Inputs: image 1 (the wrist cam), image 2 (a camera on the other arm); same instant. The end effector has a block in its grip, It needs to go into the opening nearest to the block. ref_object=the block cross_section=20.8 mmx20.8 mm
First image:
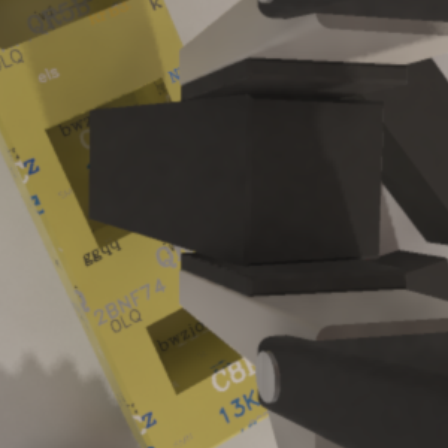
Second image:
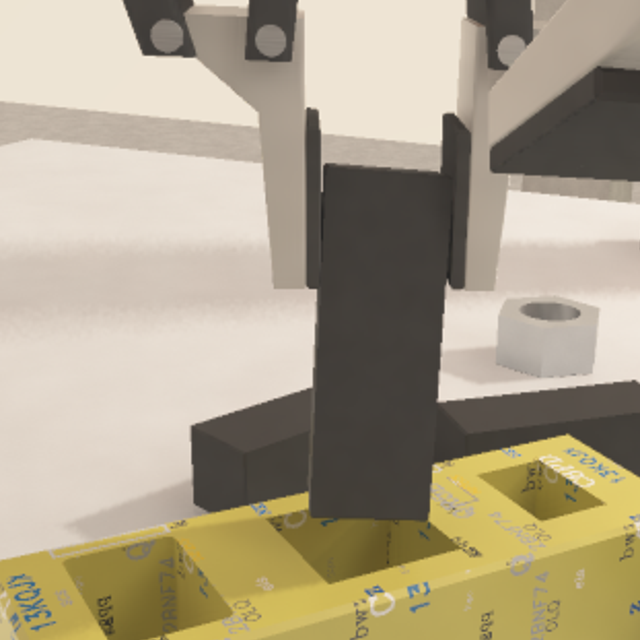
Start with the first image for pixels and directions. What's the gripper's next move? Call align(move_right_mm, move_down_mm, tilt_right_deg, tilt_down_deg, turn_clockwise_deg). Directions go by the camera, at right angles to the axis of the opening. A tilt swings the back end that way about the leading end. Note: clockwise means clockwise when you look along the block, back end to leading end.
align(-0.1, -0.6, -9, -3, -25)
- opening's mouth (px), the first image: (130, 162)
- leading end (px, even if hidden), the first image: (138, 164)
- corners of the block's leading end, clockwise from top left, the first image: (91, 113), (184, 116), (182, 212), (90, 215)
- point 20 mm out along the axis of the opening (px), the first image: (155, 160)
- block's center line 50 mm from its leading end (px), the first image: (277, 177)
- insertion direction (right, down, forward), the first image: [-0.28, 0.00, 0.96]
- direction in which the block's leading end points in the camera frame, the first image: [-0.42, -0.05, 0.90]
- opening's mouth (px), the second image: (362, 533)
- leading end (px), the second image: (366, 502)
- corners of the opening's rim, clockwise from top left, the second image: (265, 518), (390, 489), (462, 548), (328, 584)
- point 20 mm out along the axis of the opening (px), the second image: (363, 433)
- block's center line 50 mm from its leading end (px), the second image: (382, 224)
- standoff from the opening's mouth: 6 mm
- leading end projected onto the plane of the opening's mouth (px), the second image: (365, 533)
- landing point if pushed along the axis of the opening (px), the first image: (131, 165)
